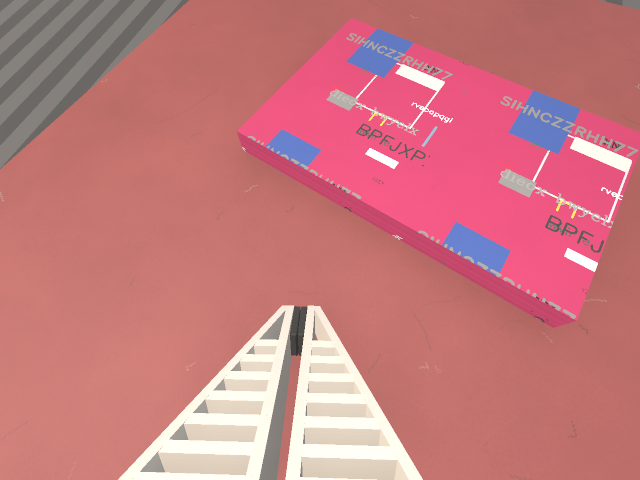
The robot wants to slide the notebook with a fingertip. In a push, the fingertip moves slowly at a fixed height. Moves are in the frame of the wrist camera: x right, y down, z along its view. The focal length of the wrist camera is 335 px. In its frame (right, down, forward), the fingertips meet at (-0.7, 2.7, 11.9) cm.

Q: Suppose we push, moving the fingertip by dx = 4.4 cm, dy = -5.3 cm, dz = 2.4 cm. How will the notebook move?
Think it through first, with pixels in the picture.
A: The push goes from (301, 316) to (406, 180).
In the picture, it goes mostly up.
The center of mass is at (432, 142).
The push's line passes through the center of mass.
Pushing up, through the center of mass, slides it with almost no turn.
Answer: It slides along with almost no turn.
